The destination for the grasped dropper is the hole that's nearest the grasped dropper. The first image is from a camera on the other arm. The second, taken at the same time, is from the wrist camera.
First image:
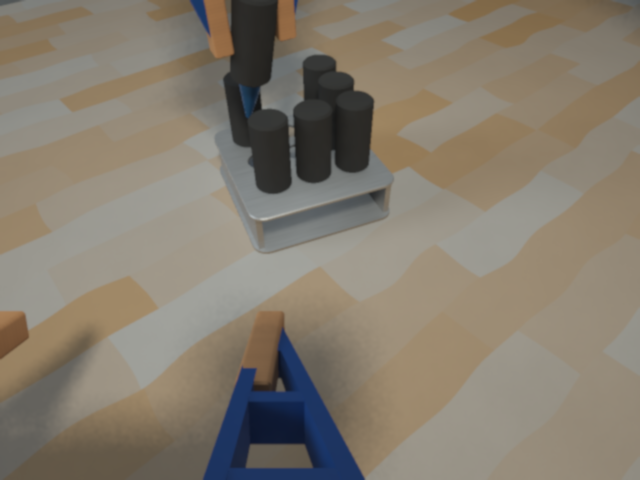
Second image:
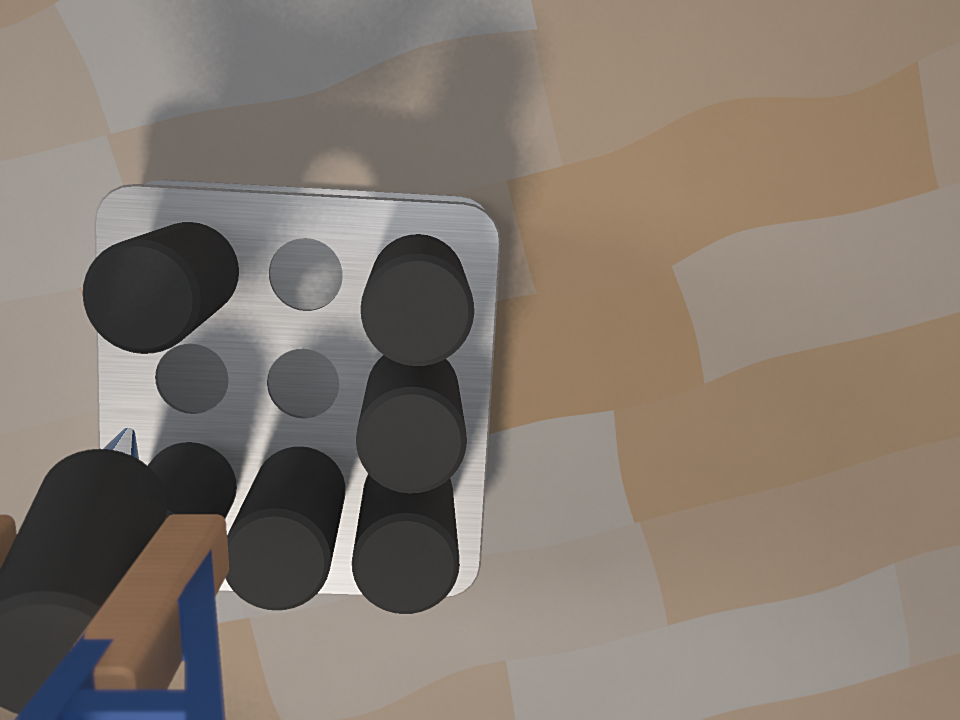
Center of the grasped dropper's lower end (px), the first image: (248, 116)
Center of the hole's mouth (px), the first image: (260, 160)
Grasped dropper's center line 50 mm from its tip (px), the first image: (254, 11)
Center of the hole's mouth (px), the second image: (191, 379)
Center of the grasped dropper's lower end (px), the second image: (128, 433)
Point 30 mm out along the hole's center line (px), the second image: (151, 421)
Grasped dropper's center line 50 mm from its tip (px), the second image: (61, 620)
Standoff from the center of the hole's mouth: 28.0 mm
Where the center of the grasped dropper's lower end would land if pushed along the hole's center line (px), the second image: (169, 392)
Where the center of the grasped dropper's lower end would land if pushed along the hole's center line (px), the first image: (254, 165)

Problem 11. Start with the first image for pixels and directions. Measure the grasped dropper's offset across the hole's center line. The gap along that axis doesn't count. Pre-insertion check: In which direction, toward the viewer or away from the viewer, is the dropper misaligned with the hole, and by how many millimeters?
Toward the viewer, 3.8 mm

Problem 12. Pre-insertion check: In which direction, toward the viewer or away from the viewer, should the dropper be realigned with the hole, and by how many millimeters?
Away from the viewer, 3.8 mm

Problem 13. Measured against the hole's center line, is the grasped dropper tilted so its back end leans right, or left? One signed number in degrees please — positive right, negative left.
8.4

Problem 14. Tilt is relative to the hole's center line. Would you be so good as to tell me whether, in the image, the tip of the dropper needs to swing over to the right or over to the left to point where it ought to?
It needs to swing 8.4° over to the right.

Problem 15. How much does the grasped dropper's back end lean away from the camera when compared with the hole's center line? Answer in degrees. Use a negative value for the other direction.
-8.3

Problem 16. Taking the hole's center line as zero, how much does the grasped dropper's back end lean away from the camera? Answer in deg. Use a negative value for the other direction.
-8.3
